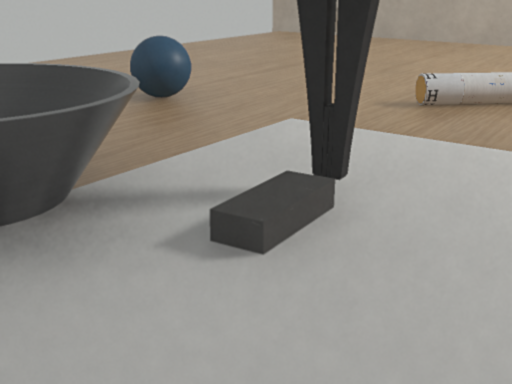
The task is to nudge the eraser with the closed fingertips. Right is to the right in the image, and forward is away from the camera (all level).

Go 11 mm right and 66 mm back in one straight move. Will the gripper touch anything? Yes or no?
Yes
